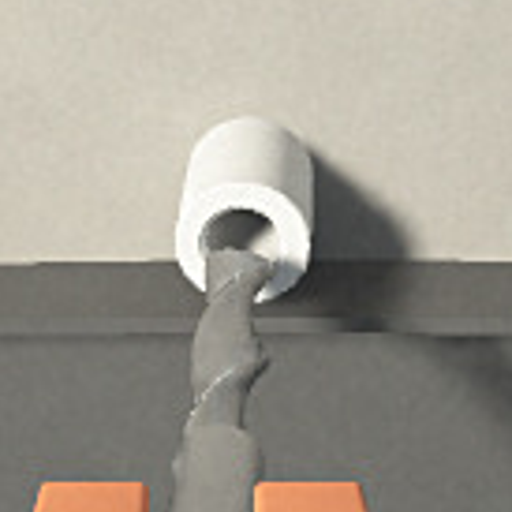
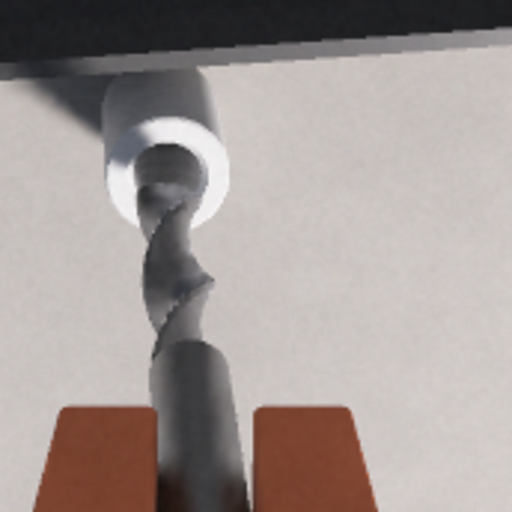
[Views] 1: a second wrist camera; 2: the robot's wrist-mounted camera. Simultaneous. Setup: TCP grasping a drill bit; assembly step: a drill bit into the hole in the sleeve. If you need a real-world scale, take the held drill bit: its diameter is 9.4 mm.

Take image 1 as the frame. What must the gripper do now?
It's lined up and straight, so push it straight in.
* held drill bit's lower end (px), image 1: [241, 264]
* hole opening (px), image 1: [242, 245]
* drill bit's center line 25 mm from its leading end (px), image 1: [230, 361]
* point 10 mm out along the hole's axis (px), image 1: [238, 279]
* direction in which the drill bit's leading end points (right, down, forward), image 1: [0.07, -0.61, 0.79]
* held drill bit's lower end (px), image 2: [169, 197]
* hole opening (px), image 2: [167, 177]
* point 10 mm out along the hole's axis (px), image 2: [171, 209]
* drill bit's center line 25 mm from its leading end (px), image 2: [178, 285]
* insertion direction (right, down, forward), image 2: [-0.07, -0.60, 0.80]
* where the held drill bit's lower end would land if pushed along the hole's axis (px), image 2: [166, 178]
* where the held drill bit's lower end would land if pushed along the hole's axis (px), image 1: [243, 244]
